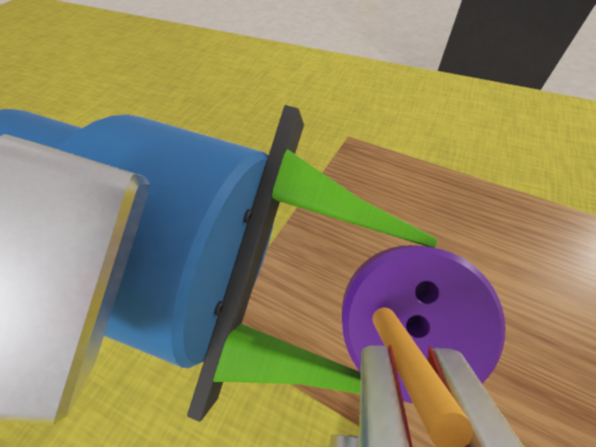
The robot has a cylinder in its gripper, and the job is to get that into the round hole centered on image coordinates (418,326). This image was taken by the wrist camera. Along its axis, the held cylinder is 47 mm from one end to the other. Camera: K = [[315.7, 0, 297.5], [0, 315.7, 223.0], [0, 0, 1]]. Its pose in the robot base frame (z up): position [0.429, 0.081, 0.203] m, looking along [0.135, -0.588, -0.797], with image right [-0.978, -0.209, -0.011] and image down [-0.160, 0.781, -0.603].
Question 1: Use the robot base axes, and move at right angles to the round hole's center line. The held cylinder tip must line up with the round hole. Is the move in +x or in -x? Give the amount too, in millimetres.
-x, 11.8 mm
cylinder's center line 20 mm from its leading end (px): (403, 350)
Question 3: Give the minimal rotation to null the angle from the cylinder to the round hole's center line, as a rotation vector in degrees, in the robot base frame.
[7, 6, -4]
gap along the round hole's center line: 4.4 mm
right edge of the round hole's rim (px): (429, 327)
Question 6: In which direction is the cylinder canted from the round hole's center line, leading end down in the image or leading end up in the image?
up
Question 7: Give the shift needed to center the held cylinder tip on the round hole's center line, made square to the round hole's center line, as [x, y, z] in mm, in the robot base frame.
[-11.8, 1.2, -0.9]
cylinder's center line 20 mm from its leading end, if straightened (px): (395, 339)
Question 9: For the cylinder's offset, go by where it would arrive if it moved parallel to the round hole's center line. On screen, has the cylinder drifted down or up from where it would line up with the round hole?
Up
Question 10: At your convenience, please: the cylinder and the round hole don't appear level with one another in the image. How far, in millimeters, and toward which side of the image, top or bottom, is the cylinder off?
Toward the top, 3.4 mm
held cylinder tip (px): (383, 318)
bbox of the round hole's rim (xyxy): [406, 315, 429, 338]
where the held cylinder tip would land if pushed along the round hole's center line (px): (382, 315)
